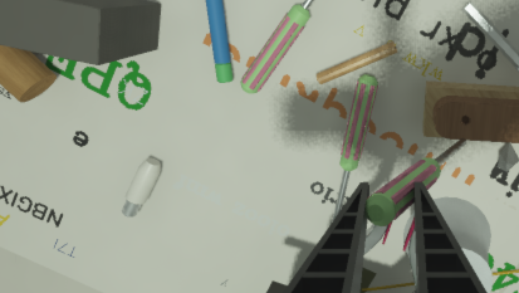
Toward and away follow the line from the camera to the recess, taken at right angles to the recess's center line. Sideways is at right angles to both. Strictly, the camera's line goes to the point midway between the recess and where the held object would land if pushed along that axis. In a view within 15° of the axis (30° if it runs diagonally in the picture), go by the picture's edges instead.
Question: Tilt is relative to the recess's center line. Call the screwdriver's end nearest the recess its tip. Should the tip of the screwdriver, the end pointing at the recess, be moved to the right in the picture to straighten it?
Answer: No
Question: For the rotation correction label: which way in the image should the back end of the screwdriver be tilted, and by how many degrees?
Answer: Right, 17°
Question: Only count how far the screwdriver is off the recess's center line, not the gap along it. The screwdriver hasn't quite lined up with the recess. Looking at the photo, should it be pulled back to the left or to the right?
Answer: It should be pulled back to the right.
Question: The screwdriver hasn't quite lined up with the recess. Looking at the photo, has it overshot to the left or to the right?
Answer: It has overshot to the left.
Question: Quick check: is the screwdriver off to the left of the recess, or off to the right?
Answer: It's off to the left.
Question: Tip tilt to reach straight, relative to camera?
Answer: 12° toward the camera.
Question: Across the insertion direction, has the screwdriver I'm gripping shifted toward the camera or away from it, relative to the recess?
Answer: It has shifted away from the camera.
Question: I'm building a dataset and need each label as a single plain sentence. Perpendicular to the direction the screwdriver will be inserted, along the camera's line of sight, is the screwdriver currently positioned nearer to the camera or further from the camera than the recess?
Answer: It is positioned further from the camera.
